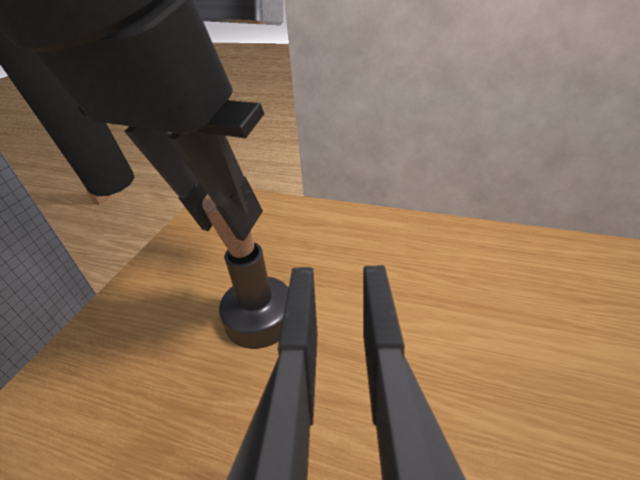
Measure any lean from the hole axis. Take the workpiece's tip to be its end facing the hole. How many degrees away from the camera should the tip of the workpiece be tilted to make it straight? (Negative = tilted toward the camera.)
-6°
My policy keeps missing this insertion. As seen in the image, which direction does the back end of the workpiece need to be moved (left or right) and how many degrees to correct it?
Right, 7 degrees
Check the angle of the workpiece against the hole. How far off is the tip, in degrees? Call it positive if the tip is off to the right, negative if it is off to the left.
+7°
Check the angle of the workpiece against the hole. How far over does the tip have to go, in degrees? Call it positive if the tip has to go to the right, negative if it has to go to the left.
-7°
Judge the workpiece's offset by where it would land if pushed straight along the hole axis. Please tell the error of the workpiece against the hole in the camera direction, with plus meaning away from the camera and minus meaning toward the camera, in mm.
+2.8 mm
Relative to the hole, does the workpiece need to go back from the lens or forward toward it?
Forward toward the lens, 2.8 mm.
